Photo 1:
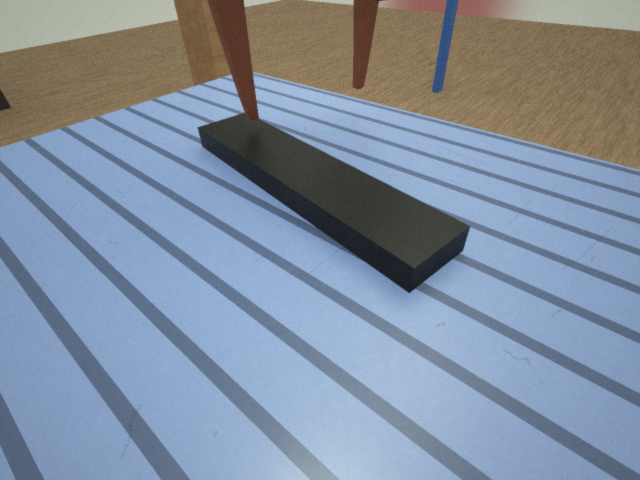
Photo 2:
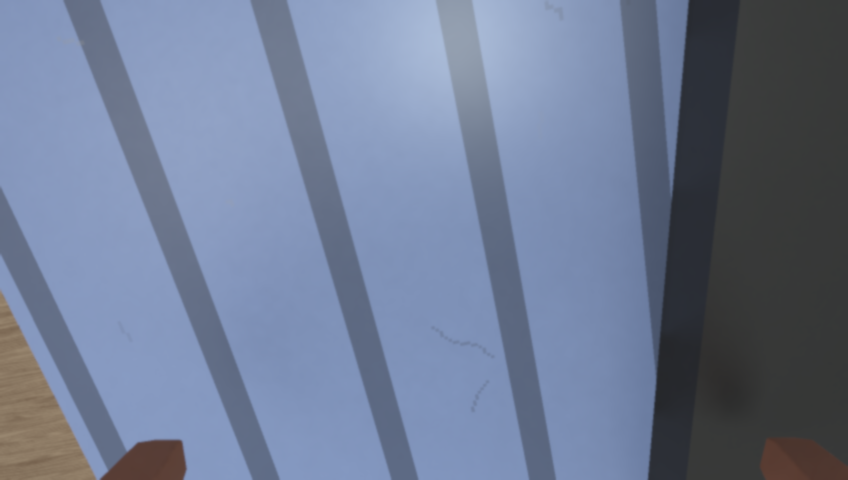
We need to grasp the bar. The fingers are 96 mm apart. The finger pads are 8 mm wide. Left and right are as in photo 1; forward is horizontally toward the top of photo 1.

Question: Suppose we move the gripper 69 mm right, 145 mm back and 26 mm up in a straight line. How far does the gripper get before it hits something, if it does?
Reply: All the way
